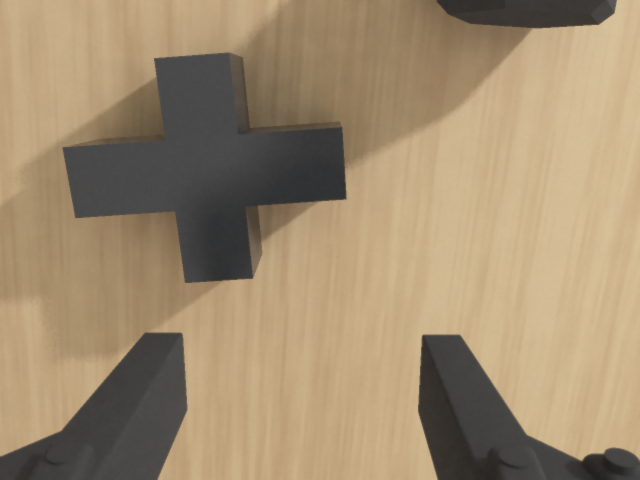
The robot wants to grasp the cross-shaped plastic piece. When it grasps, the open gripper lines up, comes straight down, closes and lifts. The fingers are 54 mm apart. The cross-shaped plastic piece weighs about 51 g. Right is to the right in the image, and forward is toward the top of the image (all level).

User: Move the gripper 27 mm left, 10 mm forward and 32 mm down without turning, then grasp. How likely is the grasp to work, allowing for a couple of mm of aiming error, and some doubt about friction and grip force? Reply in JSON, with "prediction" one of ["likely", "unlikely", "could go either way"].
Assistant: {"prediction": "could go either way"}

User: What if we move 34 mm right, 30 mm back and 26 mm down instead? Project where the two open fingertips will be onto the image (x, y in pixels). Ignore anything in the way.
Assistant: (330, 425) and (519, 427)

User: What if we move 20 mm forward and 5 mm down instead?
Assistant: (185, 285) and (420, 286)

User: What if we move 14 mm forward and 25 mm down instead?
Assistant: (203, 278) and (406, 279)

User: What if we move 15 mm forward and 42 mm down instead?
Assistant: (215, 258) and (399, 259)

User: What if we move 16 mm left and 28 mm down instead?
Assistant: (152, 324) and (347, 325)

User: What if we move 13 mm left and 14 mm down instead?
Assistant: (147, 345) and (359, 347)

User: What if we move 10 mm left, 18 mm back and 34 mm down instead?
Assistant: (180, 372) and (363, 374)
